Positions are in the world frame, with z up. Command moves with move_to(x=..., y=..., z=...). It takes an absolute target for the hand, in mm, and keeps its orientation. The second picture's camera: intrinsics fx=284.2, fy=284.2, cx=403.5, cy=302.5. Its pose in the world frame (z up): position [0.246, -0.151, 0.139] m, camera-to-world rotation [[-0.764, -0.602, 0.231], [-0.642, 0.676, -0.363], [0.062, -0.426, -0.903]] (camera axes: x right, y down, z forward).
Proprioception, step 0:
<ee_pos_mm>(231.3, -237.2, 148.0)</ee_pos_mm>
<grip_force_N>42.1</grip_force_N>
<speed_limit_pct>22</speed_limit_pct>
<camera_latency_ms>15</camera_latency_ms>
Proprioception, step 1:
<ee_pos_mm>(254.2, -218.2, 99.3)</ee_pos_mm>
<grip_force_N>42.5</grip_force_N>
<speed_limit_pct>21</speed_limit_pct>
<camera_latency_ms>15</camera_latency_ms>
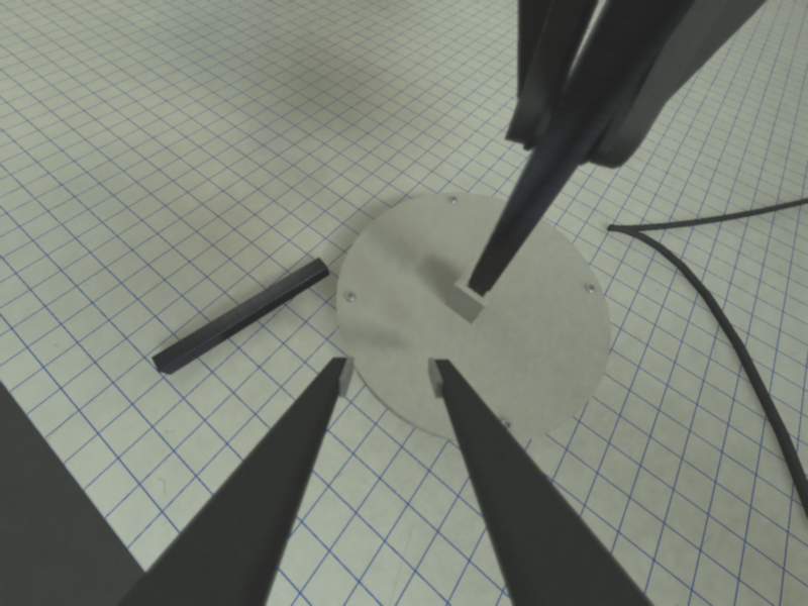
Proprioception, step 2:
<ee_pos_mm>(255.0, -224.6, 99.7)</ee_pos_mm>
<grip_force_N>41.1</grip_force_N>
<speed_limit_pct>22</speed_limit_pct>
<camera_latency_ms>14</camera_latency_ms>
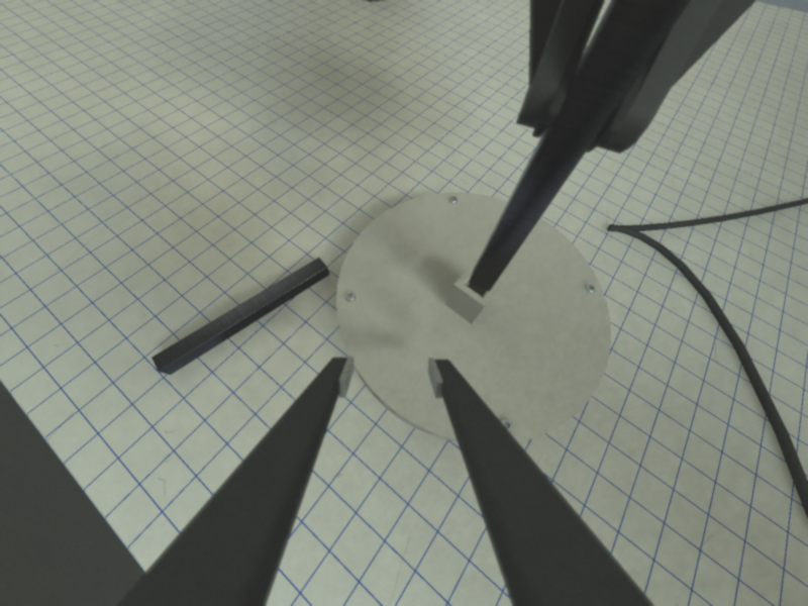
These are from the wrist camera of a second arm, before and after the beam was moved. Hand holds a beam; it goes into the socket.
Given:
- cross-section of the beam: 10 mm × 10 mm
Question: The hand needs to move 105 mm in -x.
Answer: move_to(x=150.0, y=-224.6, z=99.7)
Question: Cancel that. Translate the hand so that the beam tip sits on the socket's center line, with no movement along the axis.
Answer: move_to(x=255.8, y=-231.9, z=99.7)
